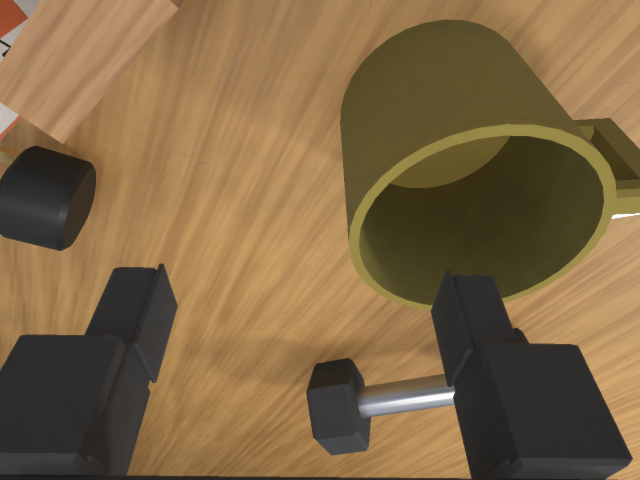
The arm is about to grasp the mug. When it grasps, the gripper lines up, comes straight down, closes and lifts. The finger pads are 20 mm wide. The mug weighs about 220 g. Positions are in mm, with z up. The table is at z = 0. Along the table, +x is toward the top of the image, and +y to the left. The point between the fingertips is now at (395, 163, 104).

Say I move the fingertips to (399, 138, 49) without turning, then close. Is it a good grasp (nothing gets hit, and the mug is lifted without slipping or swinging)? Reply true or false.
true

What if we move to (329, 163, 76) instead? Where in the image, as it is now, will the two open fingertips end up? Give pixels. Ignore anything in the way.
(222, 329) and (397, 332)

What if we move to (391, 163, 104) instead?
(175, 295) and (434, 300)

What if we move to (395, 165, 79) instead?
(185, 227) and (419, 233)

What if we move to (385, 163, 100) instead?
(182, 296) and (429, 301)

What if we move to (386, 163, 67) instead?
(202, 221) and (413, 227)

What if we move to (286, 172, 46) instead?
(228, 325) and (365, 328)

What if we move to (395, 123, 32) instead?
(310, 147) and (498, 153)

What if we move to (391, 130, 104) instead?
(286, 295) and (544, 300)
